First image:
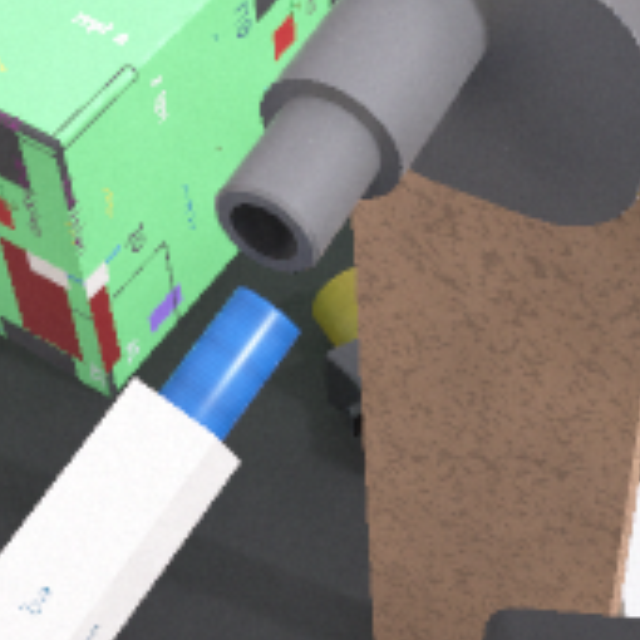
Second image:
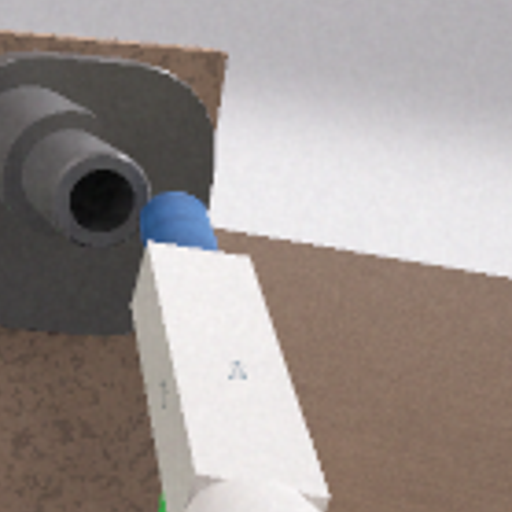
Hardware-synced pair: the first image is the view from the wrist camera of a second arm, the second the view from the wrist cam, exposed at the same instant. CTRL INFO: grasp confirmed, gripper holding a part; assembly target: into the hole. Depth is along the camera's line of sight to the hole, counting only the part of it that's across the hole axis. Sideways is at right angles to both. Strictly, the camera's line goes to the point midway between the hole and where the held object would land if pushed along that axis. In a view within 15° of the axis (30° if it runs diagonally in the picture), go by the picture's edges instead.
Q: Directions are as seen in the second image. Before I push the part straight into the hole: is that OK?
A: No. Swing the part's tail end 12° right and 17° toward the top of the picture, pivoting on its tip. Shift the part 4.5 mm left. Then slide it straight in.
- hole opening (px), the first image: (263, 232)
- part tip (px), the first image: (269, 309)
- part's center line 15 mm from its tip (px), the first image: (147, 475)
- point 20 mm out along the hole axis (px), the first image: (123, 427)
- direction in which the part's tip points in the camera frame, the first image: [0.57, -0.73, 0.37]
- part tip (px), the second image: (173, 218)
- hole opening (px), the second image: (101, 201)
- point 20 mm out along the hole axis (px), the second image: (179, 260)
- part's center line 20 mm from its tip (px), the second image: (207, 354)
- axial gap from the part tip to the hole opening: 6.6 mm
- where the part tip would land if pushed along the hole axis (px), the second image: (147, 201)
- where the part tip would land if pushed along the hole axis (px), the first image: (311, 248)
